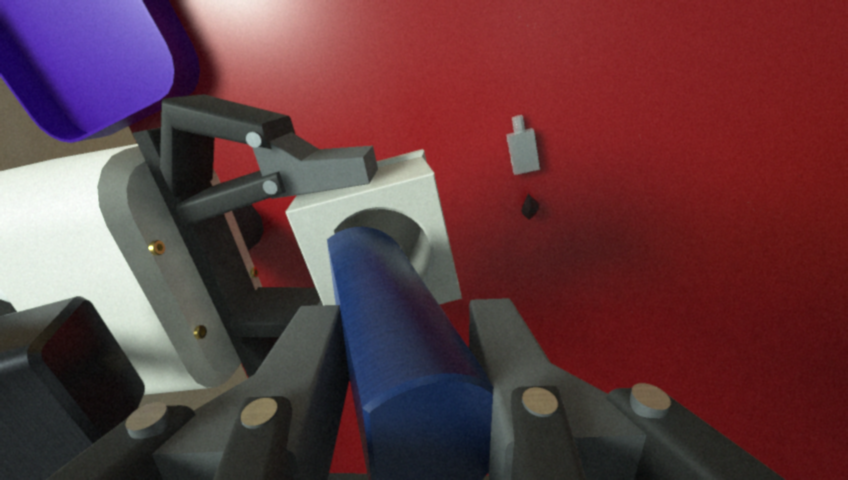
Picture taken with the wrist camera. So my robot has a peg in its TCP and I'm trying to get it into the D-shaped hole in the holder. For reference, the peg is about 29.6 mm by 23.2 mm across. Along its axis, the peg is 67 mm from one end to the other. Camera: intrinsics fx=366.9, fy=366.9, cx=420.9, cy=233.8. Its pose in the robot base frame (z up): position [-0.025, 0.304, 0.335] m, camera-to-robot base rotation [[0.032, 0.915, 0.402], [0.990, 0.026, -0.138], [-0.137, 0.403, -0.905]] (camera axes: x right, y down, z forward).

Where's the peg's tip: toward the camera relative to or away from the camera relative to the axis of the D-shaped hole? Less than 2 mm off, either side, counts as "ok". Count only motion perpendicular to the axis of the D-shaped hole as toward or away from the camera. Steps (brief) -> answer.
Tip at (358,270), D-shaped hole at (380,259)
Gap along the axis ≈ 5.2 mm
Pushed straight in, it lands at (359,263)
Its miss has a component of 4.0 px away from the camera
Scale that way ≈ 2.76 px/mm
Offset = 4.0 / 2.76 = 1.4 mm
So: ok
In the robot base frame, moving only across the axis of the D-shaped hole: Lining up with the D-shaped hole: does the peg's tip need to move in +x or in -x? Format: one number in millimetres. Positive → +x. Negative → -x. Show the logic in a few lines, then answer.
Move right ≈ 7.0 mm, along [0.09, 0.96, -0.26]
Move away from the camera ≈ -1.5 mm, along [1.00, -0.08, 0.05]
x: 7.0 × 0.09 + -1.5 × 1.0 = -0.9 mm
So: -0.9
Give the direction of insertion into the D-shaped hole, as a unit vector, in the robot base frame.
[0.03, -0.26, -0.96]
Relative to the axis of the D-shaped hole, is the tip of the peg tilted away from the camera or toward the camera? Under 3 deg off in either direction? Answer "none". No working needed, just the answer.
none
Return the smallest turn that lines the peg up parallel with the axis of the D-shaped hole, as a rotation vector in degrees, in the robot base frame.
[10, 1, 0]
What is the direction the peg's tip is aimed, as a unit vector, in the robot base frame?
[0.04, -0.43, -0.90]
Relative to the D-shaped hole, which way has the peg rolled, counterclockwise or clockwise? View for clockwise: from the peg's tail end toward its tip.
clockwise
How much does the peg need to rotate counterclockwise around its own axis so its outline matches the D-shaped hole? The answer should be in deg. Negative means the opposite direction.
11
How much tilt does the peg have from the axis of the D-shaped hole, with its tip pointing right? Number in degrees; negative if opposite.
-10
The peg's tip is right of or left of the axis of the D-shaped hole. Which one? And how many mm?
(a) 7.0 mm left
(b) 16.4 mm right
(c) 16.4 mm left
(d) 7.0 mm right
a
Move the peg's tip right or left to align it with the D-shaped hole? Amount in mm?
7.0 mm right
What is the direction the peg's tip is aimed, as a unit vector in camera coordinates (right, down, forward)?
[-0.30, -0.34, 0.89]
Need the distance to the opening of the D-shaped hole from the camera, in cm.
12.1 cm
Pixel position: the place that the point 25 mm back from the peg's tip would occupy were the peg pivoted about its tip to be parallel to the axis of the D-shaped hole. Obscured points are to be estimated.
(355,316)
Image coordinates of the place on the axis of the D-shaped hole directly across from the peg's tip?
(381,266)
